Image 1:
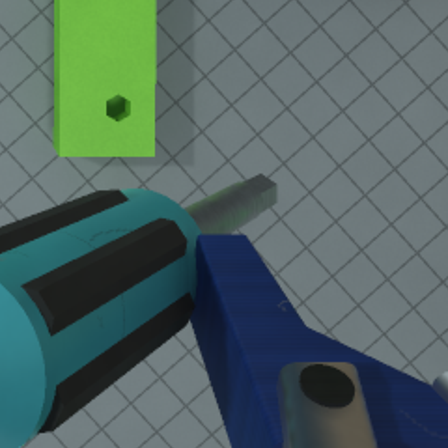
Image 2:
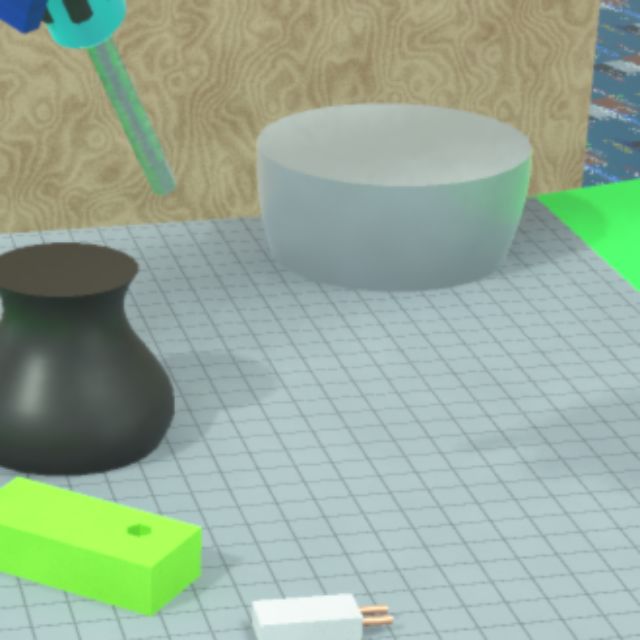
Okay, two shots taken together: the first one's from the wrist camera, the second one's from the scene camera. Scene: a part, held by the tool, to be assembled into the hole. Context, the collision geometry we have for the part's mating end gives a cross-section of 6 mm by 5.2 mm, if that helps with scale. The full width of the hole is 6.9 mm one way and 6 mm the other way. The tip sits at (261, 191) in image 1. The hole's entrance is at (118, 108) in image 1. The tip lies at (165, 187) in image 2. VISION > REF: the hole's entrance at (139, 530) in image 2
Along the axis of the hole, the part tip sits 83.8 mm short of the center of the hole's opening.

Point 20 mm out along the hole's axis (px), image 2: (138, 455)
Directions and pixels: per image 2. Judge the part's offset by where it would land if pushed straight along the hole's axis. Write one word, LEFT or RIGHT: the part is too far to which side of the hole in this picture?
RIGHT
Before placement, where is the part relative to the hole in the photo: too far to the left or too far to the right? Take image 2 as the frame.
It's too far to the right.
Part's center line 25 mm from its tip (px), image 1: (213, 218)
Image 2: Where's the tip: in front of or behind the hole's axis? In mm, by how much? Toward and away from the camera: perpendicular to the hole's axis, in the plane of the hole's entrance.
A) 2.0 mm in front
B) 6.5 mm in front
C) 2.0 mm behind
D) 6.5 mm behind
D
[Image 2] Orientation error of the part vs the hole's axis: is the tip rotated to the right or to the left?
Right
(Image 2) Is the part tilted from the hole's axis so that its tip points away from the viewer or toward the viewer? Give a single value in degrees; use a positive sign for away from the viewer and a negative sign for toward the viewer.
28
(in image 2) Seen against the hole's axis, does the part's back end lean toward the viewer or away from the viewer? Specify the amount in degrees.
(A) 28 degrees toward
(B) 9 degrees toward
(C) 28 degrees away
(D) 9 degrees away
A
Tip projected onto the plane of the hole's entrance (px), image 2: (164, 517)
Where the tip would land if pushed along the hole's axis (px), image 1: (153, 116)
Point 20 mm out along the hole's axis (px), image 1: (133, 120)
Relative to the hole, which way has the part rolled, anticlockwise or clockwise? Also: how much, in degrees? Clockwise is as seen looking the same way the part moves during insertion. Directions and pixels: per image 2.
0 degrees
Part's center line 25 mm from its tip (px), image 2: (129, 110)
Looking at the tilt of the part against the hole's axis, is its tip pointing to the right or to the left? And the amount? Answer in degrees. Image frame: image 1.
33 degrees right
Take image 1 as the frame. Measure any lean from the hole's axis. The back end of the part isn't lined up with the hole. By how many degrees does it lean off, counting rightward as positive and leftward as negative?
-33°
